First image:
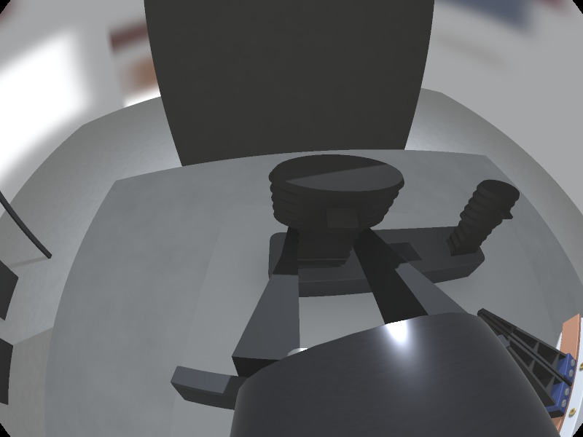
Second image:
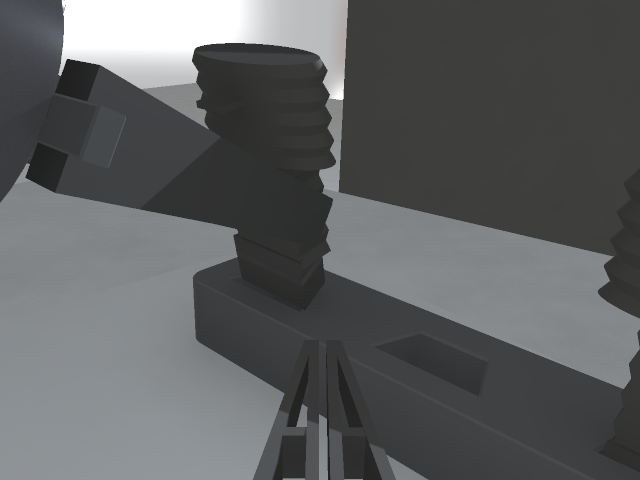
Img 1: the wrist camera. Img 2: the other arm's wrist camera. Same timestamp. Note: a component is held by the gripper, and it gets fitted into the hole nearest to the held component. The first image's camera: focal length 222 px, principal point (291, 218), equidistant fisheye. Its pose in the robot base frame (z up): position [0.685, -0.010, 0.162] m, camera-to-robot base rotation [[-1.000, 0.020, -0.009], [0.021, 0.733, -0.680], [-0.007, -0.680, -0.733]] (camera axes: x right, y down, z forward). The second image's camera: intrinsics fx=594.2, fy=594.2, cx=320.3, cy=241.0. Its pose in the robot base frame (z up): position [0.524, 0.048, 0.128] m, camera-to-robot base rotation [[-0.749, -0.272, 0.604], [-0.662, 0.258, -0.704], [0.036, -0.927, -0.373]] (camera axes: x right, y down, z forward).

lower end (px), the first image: (319, 254)
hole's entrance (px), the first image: (313, 256)
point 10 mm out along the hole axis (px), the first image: (314, 248)
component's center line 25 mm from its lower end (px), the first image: (323, 239)
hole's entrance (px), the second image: (280, 285)
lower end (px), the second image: (288, 284)
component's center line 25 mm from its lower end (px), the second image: (279, 227)
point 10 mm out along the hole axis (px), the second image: (280, 261)
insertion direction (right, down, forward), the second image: [-0.04, 0.93, 0.37]
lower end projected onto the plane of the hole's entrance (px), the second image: (288, 288)
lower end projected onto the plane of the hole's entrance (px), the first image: (319, 256)
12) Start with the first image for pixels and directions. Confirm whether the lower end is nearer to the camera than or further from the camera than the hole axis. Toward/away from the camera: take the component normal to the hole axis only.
further
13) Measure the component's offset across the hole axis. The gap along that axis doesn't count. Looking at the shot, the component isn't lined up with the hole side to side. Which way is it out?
Right
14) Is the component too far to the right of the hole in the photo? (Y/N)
Y
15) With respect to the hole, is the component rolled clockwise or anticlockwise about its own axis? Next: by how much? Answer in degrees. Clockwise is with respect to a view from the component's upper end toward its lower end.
2° clockwise
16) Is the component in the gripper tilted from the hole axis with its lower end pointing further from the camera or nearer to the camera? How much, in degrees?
11° further
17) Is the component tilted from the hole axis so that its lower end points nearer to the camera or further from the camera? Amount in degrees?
11° further
